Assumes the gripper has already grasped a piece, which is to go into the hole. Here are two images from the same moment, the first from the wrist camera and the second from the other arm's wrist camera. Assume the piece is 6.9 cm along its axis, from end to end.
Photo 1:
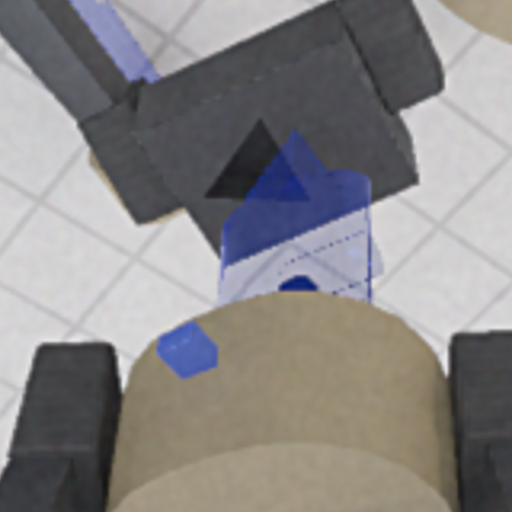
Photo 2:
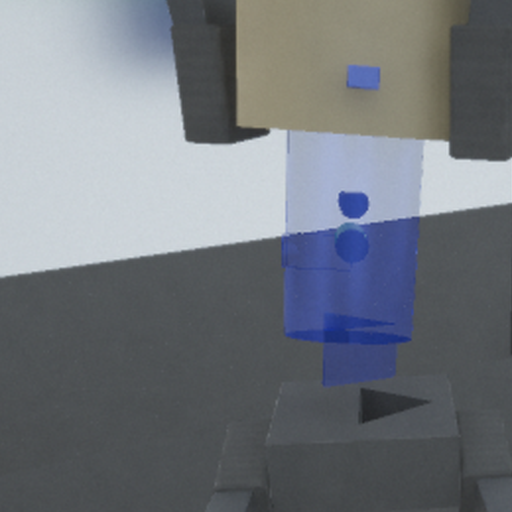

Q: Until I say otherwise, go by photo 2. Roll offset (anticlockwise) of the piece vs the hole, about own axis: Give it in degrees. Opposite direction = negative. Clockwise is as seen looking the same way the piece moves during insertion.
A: 3

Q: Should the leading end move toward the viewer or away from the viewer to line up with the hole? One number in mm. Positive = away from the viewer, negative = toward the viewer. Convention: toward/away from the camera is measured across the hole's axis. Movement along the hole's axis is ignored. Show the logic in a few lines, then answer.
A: Photo 2: leading end at (346, 376), hole at (384, 404)
Photo 1: leading end at (296, 174), hole at (258, 173)
Let g be the gap along the axis, d the offset away from photo 2's camera, and s the offset to the right in photo 2
s ≈ -7.2 mm
In photo 2 it looks 6.0 mm out along the axis: 0.9 g + 0.43 d + 0.01 s = 6.0
In photo 1 it looks 5.9 mm across the axis (right is positive): 0.53 d - 0.85 s = 5.9
Solving: g = 6.9 mm, d = -0.4 mm
Answer: 0.4

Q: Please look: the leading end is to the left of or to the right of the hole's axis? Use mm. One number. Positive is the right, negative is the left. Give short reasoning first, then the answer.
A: Leading end at (346, 376), hole at (384, 404)
Gap along the axis ≈ 6.9 mm
Pushed straight in, it lands at (349, 407)
Its miss has a component of 35.2 px to the left
Scale that way ≈ 4.91 px/mm
Offset = 35.2 / 4.91 = 7.2 mm
Answer: -7.2

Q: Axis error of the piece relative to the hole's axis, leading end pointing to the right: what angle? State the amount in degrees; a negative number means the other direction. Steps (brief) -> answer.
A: Leading end at (346, 376)
50 mm back along its center line: (357, 111)
If it were straight, that would be at (326, 112)
The difference has a component of 30.4 px to the right
At about 5.65 px/mm, that's 30.4 / 5.65 = 5.4 mm
Its tail end leans asin(5.4 / 50) = 6° that way, so its leading end points to the left
Answer: -6

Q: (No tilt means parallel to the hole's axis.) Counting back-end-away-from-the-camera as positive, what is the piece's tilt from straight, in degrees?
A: 6 degrees

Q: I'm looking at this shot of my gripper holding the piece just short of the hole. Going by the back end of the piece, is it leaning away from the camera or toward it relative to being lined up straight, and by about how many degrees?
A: Away from the camera, 6°

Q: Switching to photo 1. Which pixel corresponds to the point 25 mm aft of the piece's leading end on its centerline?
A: (292, 287)

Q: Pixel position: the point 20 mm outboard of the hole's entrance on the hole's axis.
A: (257, 243)

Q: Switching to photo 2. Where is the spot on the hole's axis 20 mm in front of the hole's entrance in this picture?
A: (379, 311)

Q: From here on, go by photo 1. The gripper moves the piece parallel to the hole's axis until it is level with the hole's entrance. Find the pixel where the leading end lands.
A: (296, 152)
